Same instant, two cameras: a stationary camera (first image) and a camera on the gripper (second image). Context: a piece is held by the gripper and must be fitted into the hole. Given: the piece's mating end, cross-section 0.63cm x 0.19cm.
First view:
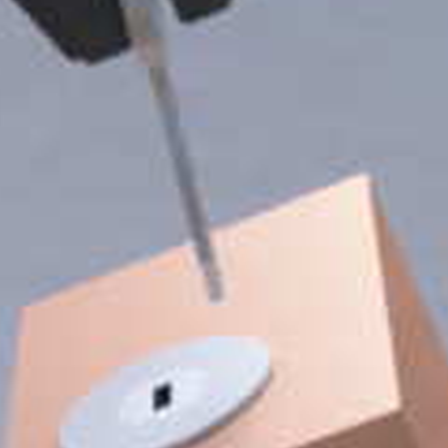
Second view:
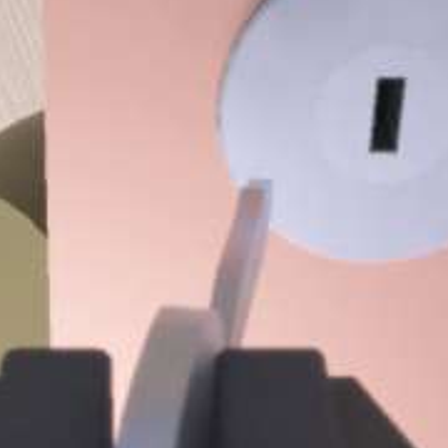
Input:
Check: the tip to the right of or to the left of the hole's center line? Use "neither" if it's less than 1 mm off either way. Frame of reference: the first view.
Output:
Right
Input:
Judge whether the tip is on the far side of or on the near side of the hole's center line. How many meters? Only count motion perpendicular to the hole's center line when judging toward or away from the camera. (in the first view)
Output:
0.0010 m to the far side
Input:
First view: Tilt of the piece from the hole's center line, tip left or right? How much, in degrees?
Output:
10° left
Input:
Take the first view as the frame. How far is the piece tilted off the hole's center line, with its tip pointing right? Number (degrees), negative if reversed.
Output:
-10
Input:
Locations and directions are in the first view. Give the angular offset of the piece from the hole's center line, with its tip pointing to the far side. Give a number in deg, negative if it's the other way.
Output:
1
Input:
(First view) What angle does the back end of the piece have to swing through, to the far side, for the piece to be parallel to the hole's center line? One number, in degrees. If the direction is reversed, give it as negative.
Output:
1
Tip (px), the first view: (217, 298)
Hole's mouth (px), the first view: (162, 397)
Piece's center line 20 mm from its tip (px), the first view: (178, 149)
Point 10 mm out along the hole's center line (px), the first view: (129, 329)
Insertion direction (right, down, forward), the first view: [0.43, 0.85, 0.29]
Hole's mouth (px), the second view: (387, 115)
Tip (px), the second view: (261, 189)
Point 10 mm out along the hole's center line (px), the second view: (403, 166)
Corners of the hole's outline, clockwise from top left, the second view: (376, 76), (406, 77), (396, 153), (368, 152)
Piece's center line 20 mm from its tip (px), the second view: (227, 315)
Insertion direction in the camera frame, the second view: [0.01, -0.56, 0.83]
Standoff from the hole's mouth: 0.0084 m
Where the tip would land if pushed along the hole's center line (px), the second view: (255, 146)
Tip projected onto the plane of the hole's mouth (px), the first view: (244, 355)
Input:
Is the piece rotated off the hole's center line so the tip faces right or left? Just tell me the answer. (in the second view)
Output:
Right
